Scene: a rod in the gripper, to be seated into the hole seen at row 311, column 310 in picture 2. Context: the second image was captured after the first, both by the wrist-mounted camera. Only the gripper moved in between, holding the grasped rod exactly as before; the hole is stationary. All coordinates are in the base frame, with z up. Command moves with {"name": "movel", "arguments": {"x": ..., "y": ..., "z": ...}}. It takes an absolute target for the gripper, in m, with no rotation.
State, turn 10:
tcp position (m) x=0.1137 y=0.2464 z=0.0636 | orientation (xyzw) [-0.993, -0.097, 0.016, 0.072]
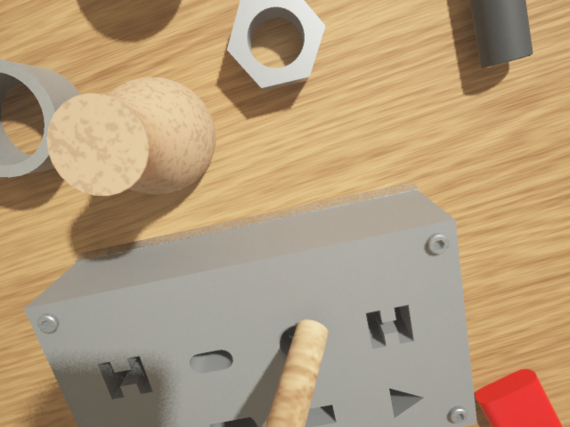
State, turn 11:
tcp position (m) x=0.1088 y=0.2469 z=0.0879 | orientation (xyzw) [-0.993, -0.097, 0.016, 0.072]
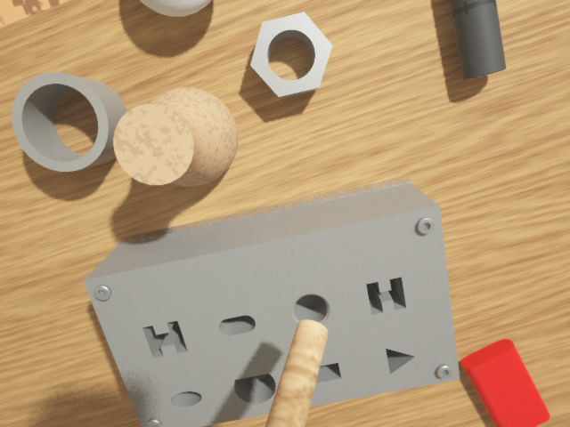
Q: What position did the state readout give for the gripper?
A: x=0.1088 y=0.2469 z=0.0879

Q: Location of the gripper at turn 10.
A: x=0.1137 y=0.2464 z=0.0636

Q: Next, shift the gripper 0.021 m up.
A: {"name": "movel", "arguments": {"x": 0.1088, "y": 0.2469, "z": 0.1089}}
